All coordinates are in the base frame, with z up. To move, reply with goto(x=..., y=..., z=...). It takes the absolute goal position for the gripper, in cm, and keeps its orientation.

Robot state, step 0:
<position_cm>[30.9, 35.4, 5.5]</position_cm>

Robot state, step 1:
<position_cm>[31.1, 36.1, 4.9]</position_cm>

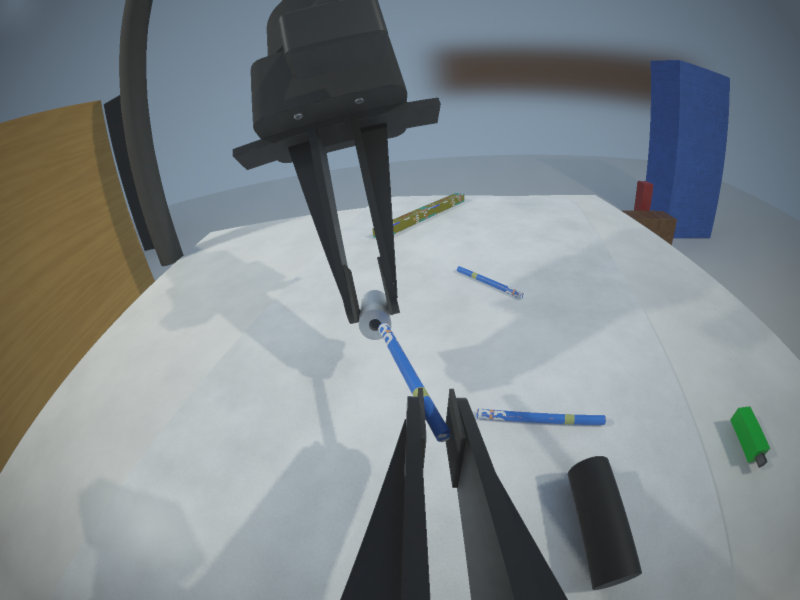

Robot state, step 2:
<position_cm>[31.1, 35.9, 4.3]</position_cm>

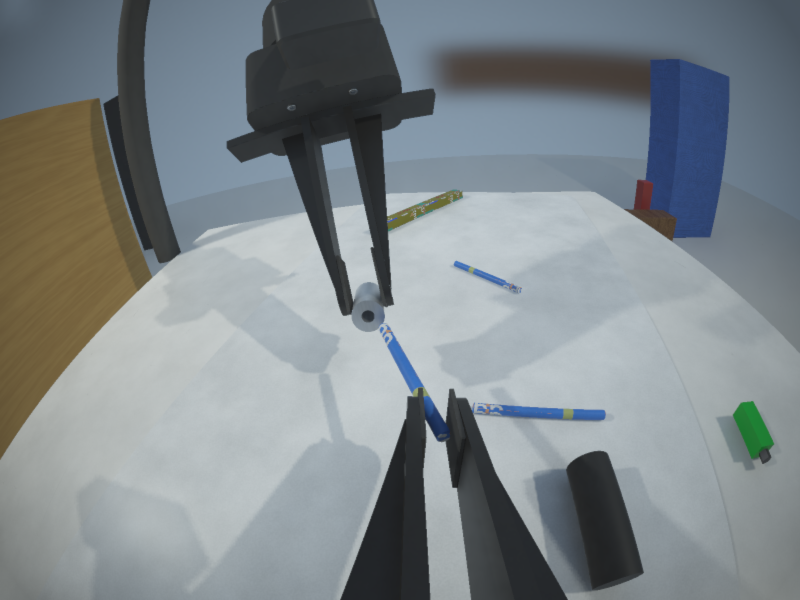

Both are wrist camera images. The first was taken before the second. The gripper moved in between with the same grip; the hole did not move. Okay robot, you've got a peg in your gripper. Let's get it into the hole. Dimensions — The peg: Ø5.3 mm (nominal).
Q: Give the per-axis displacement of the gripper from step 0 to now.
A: [0.2, 0.5, -1.2]
